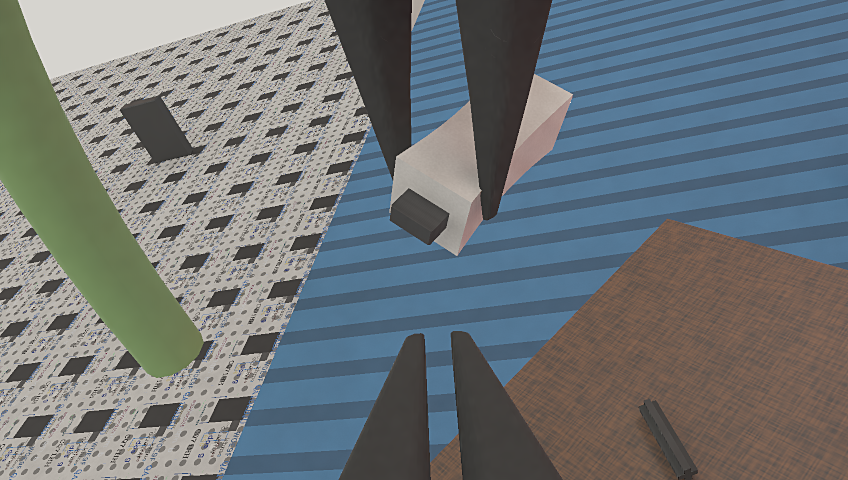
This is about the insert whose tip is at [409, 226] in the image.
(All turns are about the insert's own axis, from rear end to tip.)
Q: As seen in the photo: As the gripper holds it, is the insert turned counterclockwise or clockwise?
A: Clockwise
